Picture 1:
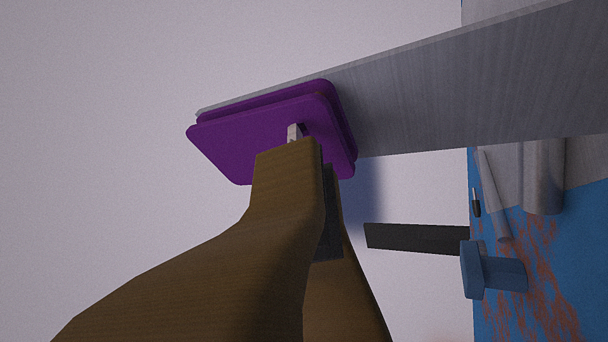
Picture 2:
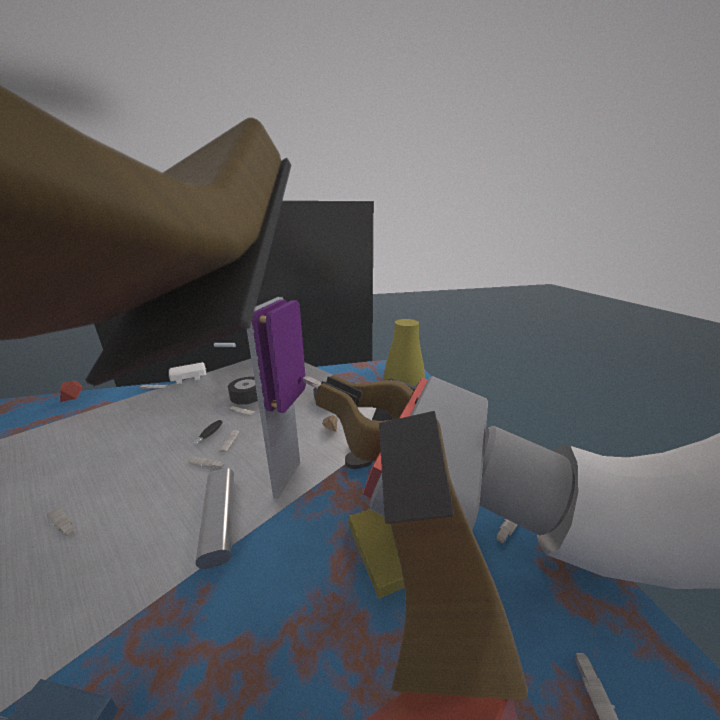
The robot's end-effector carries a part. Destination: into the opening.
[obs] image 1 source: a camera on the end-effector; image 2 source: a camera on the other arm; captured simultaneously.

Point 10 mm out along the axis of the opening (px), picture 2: x=311, y=382
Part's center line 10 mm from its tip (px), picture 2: x=315, y=383
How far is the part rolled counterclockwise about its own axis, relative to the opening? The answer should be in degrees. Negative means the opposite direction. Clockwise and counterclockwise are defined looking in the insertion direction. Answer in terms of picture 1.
-0.7
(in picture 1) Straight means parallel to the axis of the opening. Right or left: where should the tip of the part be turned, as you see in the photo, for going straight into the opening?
right
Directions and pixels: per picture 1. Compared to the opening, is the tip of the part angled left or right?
Left.
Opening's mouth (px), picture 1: x=302, y=129
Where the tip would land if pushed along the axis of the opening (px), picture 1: x=297, y=122
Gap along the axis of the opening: 2 mm
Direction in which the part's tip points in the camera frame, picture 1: [-0.02, -0.80, 0.61]
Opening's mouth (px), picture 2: x=299, y=380
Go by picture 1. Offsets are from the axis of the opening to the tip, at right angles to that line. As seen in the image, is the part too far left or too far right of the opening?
Too far left
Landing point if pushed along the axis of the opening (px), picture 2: x=301, y=378
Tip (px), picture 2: x=304, y=378
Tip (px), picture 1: x=295, y=127
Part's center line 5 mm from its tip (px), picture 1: x=295, y=137
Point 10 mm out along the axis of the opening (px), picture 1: x=294, y=148
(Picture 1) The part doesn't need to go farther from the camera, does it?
Yes, it does.
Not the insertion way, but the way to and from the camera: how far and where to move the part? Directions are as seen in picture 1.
2 mm farther from the camera
